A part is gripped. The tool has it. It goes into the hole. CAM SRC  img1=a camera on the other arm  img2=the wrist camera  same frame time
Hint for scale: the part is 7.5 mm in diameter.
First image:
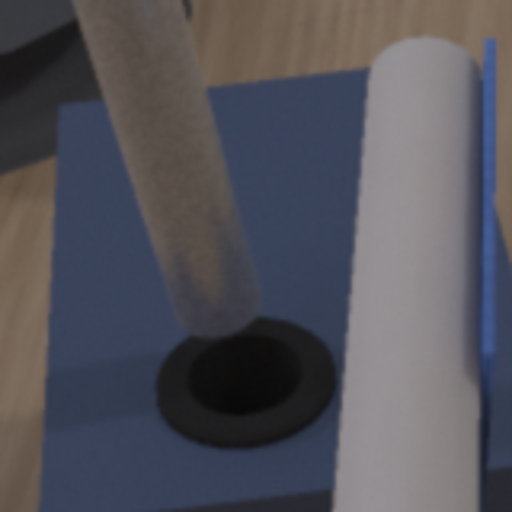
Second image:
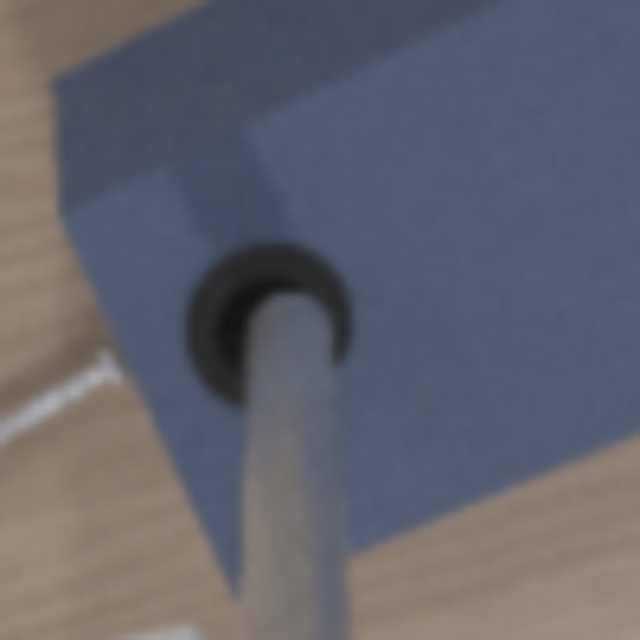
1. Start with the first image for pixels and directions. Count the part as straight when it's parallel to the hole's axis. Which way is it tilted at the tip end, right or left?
right
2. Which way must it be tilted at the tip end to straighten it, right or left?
left
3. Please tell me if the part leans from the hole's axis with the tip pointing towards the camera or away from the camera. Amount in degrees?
away, 3.0°
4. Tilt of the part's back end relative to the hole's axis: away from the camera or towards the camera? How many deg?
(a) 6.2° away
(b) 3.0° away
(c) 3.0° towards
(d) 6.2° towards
c
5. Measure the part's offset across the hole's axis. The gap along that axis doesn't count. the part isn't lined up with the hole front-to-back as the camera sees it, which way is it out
back, away from the camera
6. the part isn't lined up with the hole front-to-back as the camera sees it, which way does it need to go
forward, toward the camera
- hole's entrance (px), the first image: (244, 374)
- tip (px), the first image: (219, 305)
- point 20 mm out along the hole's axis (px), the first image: (216, 189)
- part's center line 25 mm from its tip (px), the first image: (148, 71)
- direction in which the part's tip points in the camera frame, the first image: [0.17, 0.73, 0.66]
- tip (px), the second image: (289, 335)
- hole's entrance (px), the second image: (269, 331)
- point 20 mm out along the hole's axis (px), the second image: (289, 417)
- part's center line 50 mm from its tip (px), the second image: (294, 549)
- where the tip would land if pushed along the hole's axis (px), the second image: (283, 309)
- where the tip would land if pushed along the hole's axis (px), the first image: (228, 360)
